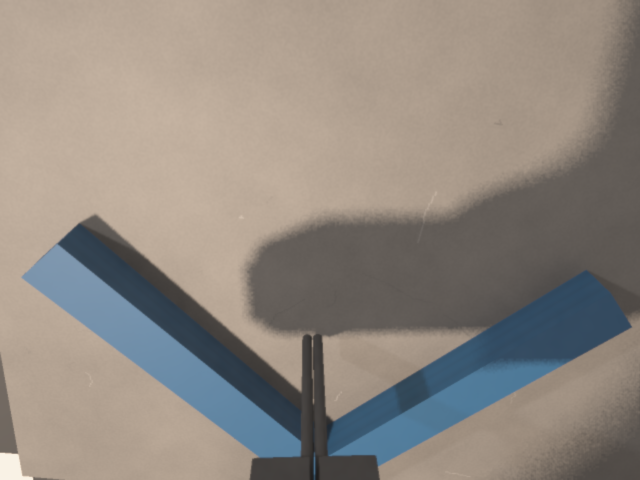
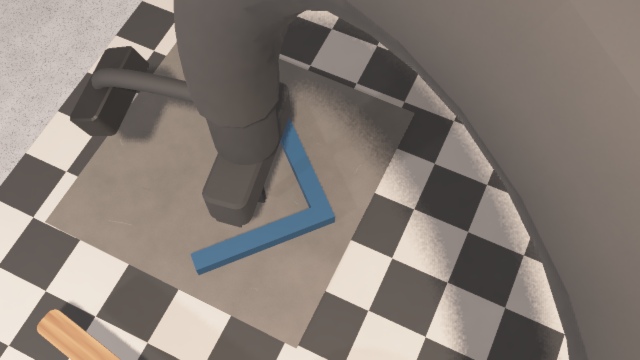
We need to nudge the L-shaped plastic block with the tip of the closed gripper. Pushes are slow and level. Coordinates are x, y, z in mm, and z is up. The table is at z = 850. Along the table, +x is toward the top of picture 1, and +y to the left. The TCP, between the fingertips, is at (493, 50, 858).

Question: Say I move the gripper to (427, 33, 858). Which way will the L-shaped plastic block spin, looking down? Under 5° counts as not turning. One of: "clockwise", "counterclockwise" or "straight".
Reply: straight

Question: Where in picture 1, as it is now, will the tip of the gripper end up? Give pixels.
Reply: (357, 475)

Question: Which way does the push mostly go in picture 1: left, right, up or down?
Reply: down
